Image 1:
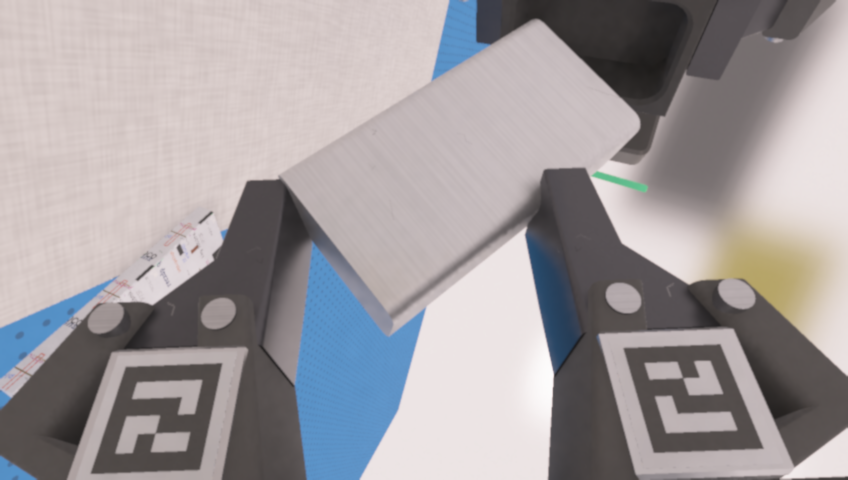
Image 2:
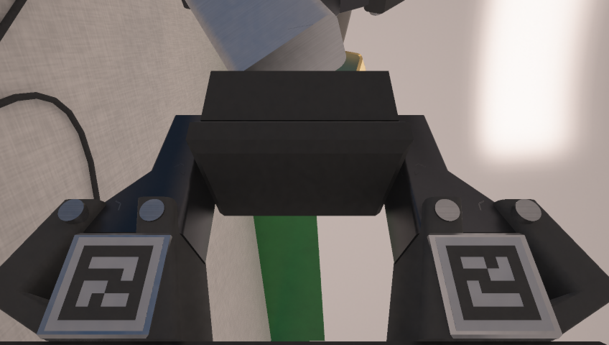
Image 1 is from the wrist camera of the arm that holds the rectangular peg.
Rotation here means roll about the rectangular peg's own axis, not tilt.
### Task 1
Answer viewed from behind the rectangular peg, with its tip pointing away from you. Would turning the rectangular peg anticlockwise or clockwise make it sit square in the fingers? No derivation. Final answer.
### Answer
Anticlockwise

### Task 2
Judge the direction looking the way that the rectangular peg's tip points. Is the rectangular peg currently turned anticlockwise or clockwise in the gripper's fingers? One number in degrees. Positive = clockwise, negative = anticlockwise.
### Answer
12

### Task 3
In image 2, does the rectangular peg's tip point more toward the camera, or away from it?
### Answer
Toward
